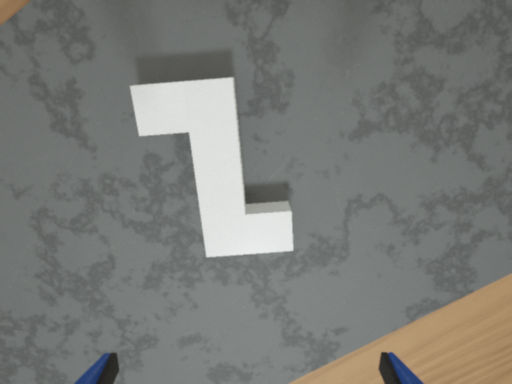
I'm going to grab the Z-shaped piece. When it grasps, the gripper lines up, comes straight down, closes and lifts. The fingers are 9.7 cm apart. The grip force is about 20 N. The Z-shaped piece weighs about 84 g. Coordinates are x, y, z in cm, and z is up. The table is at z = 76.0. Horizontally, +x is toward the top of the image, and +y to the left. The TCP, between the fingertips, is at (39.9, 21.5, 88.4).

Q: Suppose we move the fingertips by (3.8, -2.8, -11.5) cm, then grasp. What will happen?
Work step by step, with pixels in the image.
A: Open fingertips: (218, 174) and (367, 175)
Their height above the table: 1.0 cm
Way in: a finger hits the Z-shaped piece at (214, 172).
Answer: A finger hits the Z-shaped piece on the way in.
